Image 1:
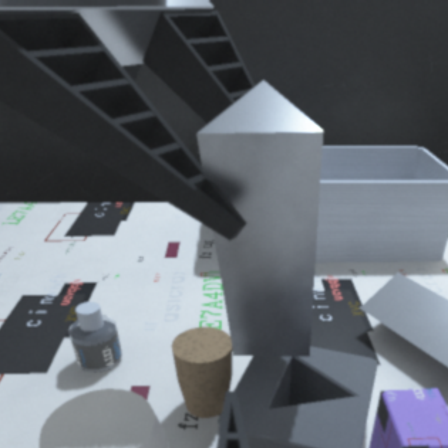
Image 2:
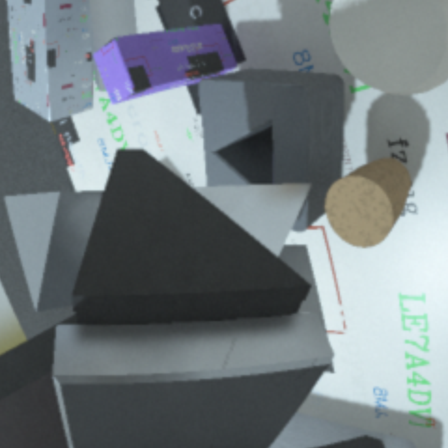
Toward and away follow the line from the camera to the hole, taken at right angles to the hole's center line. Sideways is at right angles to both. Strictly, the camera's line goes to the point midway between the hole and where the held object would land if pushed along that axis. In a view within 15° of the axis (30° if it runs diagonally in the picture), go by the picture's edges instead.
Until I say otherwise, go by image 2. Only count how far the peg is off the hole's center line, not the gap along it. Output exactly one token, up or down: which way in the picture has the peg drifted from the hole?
down

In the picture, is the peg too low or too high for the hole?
It's too low in the picture.

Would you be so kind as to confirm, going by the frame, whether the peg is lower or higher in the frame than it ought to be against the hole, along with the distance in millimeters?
Lower, 25.6 mm

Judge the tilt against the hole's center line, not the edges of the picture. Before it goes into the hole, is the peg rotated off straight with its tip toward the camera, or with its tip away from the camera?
It's rotated with its tip away from the camera.

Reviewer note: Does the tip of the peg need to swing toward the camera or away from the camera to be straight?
The tip needs to swing 9° toward the camera.

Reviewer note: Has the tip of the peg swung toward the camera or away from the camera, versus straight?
The tip has swung 9° away from the camera.

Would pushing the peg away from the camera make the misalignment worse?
No

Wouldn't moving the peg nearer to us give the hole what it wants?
No

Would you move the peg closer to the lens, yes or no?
No

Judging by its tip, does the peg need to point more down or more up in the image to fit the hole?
up

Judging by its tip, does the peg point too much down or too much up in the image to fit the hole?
down

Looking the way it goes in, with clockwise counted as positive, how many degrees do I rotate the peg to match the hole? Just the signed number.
-15

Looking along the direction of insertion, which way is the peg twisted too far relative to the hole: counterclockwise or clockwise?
clockwise

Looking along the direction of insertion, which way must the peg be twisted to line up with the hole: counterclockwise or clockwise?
counterclockwise
